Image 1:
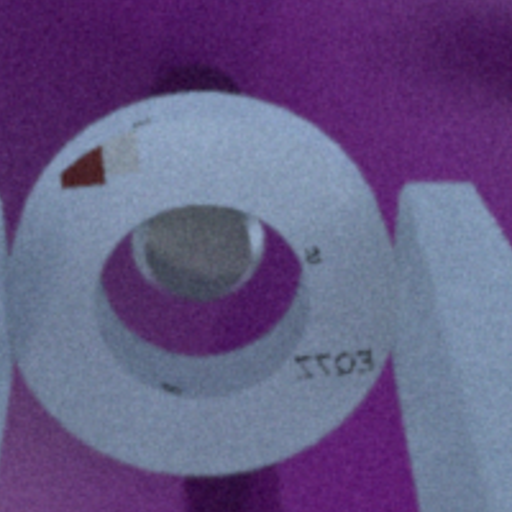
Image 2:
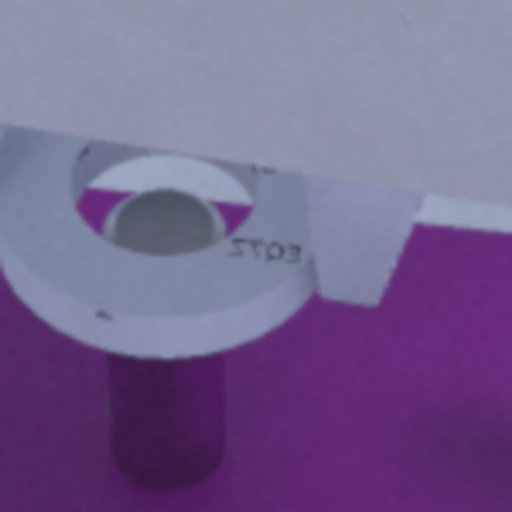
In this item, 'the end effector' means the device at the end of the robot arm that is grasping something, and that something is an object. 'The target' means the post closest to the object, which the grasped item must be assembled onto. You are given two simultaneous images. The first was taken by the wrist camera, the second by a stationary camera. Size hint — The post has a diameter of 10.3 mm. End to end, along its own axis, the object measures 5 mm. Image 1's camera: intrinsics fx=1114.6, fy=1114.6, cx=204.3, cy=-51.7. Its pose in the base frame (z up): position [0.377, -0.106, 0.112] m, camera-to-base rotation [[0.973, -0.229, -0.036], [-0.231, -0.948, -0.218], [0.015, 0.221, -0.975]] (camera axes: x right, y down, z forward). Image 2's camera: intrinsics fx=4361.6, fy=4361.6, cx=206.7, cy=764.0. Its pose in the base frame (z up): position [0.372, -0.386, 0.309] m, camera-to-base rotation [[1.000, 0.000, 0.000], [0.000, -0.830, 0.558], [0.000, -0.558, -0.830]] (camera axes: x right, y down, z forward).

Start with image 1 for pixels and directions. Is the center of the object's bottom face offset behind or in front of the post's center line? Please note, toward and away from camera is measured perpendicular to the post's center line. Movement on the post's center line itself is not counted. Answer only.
Behind
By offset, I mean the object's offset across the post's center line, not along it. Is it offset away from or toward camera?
Away
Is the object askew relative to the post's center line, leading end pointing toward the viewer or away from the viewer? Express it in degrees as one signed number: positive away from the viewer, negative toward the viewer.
-0.2
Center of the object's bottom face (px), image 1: [201, 266]
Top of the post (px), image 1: [197, 248]
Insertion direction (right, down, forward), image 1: [-0.02, -0.22, 0.98]
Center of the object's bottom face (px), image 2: [164, 225]
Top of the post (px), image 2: [164, 226]
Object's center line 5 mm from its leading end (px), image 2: [164, 185]
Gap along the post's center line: 1 mm
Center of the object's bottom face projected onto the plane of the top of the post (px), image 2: [164, 235]
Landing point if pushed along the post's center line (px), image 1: [200, 259]
